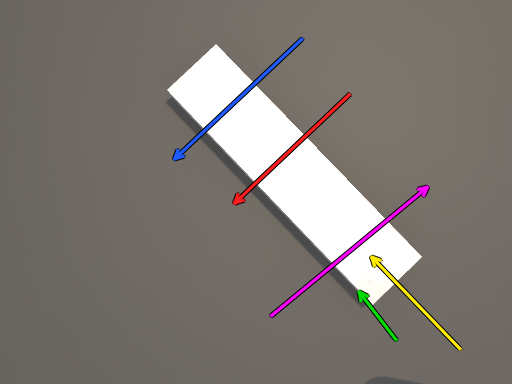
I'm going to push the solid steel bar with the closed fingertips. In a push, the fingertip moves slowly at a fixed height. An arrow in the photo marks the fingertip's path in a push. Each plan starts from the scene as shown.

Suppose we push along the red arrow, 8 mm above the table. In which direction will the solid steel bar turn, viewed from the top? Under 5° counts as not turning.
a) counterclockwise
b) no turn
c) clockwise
a

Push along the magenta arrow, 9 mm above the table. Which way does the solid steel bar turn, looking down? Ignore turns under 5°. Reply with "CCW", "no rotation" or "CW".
CCW

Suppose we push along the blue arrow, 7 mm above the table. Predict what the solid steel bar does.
It slides, and turns counterclockwise by about 40° (seen from above).
